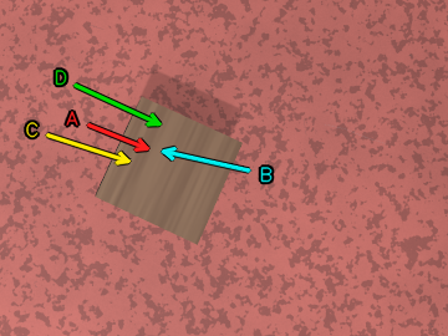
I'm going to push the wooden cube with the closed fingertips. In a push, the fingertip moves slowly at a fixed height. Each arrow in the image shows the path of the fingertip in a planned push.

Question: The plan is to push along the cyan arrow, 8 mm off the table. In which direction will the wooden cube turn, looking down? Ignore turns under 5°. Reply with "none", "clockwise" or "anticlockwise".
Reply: anticlockwise
